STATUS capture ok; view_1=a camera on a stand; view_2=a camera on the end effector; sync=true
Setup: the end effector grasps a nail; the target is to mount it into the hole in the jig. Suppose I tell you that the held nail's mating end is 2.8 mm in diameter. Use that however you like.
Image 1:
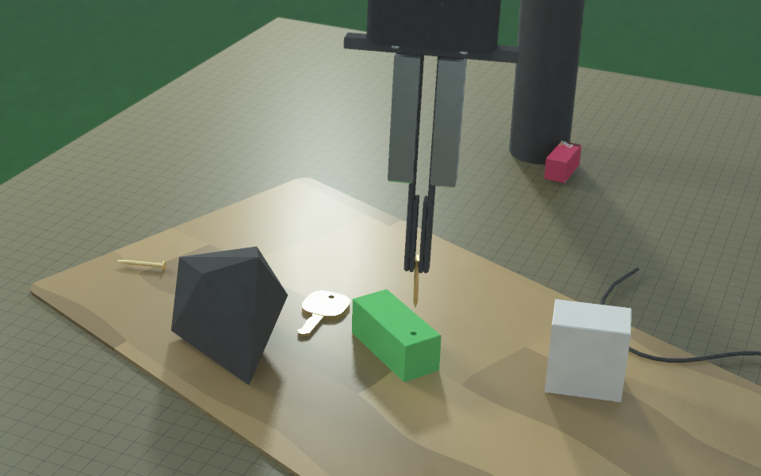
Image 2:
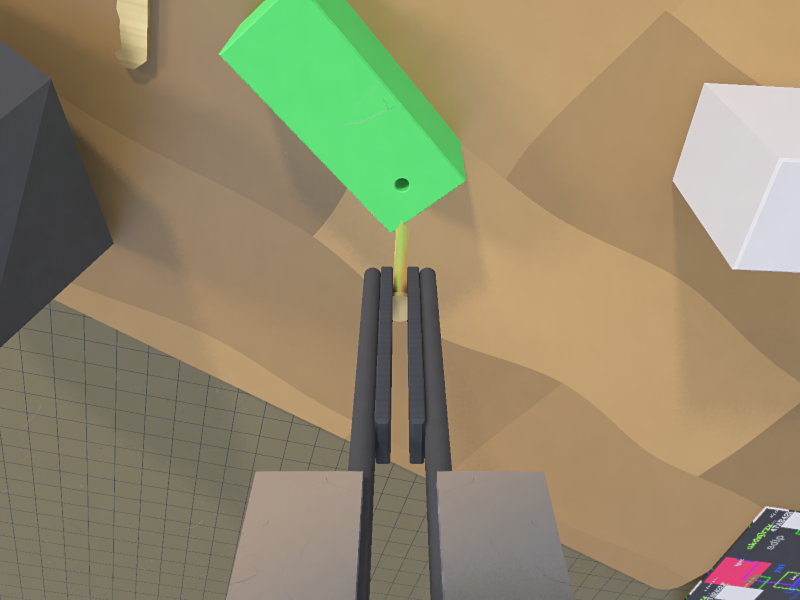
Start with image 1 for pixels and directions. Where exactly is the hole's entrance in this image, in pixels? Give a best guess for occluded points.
(413, 333)
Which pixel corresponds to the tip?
(415, 307)
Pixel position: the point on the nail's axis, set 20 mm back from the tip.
(416, 276)
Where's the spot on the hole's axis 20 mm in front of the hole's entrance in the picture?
(415, 303)
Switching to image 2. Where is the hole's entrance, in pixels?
(402, 185)
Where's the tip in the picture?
(402, 221)
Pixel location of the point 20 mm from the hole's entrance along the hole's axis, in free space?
(401, 227)
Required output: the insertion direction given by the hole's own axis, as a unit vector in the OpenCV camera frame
[0.01, -0.60, 0.80]
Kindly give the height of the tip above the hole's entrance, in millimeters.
17.0
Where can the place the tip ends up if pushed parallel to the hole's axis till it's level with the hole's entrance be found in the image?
(403, 186)
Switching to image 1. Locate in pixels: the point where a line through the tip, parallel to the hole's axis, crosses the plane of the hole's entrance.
(414, 333)
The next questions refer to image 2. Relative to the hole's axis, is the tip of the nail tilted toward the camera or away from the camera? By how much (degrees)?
0°
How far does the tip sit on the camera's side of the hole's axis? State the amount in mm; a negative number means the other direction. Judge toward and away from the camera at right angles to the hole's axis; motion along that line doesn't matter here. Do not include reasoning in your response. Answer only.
-0.2
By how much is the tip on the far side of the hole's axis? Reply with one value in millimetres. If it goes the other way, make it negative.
0.2
